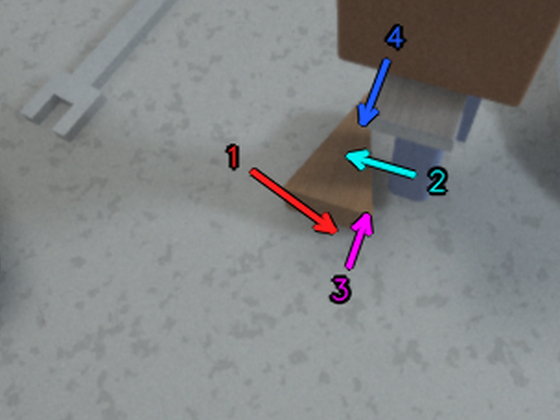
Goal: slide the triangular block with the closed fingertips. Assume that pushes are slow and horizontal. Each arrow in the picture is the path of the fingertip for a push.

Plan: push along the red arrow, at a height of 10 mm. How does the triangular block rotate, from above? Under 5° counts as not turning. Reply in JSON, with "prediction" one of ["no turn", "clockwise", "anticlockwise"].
{"prediction": "anticlockwise"}
